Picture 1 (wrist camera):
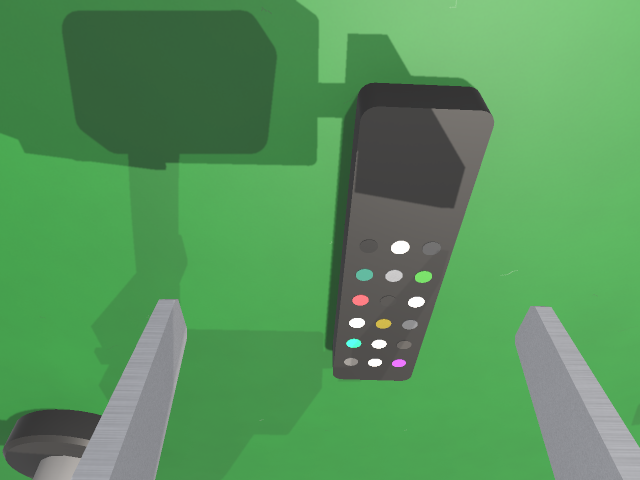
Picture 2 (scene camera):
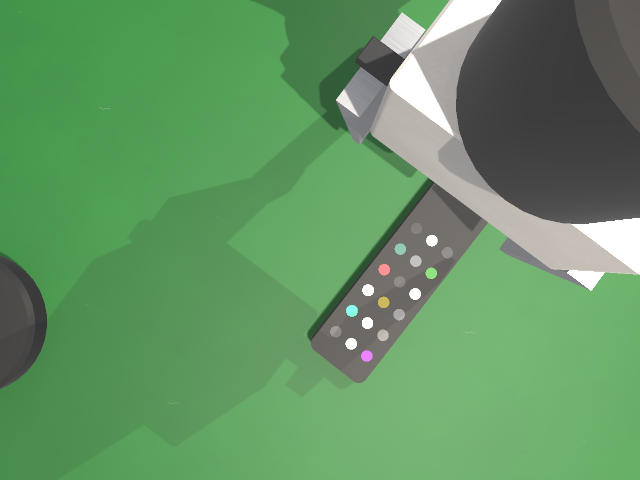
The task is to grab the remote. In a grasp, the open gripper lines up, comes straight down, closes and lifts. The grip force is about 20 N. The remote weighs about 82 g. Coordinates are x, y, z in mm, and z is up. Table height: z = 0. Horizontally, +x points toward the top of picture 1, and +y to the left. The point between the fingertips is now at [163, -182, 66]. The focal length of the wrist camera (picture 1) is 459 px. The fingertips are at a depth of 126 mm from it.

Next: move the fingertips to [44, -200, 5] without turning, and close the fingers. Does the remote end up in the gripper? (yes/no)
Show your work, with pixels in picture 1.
Open fingertips: [285, 360] and [455, 363]
Their height above the table: 5 mm
Way in: clear.
The fingers overlap it by 12 mm from their tips.
Width at the pads: 40 mm
Once gripped, the pads press on it head-on.
Weight: about 82 g
Center of mass: [390, 267], 76 mm horizontally from the middle of where it's gripped
The pads can hold that.
Answer: yes

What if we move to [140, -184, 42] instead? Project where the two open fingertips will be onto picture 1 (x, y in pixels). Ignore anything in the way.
[216, 302] and [486, 307]

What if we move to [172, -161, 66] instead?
[93, 292] and [451, 298]

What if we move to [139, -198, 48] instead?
[255, 317] and [531, 323]

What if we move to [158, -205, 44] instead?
[273, 270] and [568, 276]

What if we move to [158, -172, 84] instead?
[130, 386] and [499, 393]
